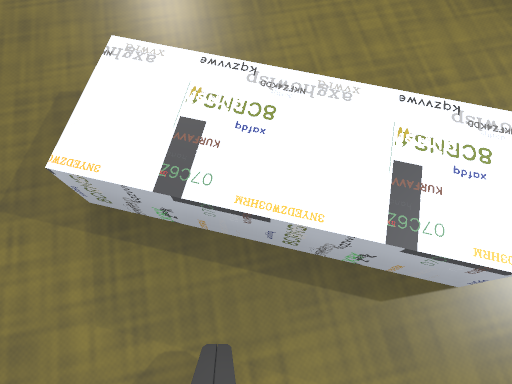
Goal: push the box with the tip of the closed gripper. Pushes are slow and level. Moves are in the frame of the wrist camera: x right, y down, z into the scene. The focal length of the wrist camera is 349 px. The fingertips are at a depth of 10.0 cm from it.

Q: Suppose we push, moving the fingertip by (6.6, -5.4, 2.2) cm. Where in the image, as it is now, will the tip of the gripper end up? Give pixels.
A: (413, 165)

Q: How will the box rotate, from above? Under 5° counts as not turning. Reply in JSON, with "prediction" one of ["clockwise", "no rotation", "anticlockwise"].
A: {"prediction": "anticlockwise"}
